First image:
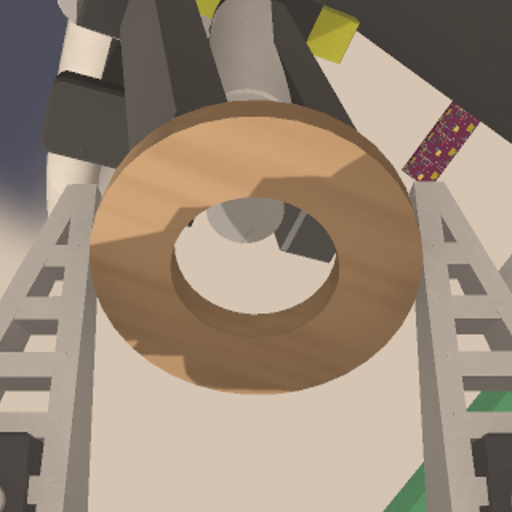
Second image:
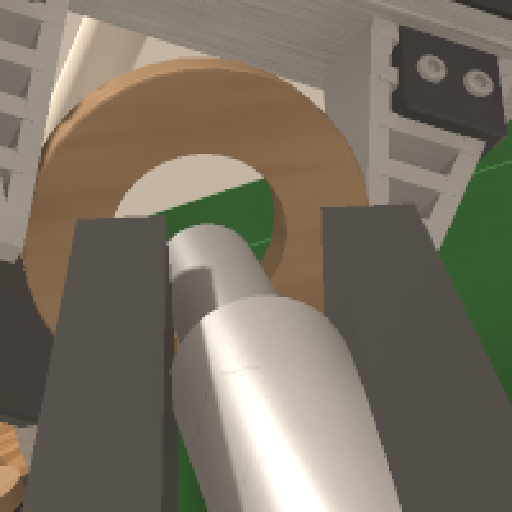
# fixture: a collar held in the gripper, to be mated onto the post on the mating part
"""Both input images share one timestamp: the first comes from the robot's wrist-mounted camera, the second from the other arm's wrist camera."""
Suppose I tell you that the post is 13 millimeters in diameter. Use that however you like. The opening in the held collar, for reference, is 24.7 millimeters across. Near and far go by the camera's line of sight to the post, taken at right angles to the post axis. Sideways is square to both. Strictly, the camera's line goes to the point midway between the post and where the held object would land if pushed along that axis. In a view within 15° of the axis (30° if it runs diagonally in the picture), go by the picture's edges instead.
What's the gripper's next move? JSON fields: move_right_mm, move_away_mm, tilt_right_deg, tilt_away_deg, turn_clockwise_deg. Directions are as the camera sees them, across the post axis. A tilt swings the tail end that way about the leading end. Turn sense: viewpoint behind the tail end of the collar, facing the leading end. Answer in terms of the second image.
{"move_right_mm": -1.2, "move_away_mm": -1.2, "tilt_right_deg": 1, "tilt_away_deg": 1, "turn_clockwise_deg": 0}
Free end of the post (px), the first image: (245, 210)
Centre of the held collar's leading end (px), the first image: (255, 249)
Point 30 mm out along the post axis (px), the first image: (243, 321)
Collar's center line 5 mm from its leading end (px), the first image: (254, 267)
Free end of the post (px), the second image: (204, 271)
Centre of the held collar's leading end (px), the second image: (198, 239)
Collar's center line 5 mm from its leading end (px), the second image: (190, 225)
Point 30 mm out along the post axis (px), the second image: (164, 191)
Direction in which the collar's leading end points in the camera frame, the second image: [0.09, 0.26, -0.96]
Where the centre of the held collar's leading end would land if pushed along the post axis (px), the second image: (217, 274)
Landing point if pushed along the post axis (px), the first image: (255, 210)
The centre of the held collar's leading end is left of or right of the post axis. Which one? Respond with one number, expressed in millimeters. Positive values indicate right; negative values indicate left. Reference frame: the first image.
+1.7
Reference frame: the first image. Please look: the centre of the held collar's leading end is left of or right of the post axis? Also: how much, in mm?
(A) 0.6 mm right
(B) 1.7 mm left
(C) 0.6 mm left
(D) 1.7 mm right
D
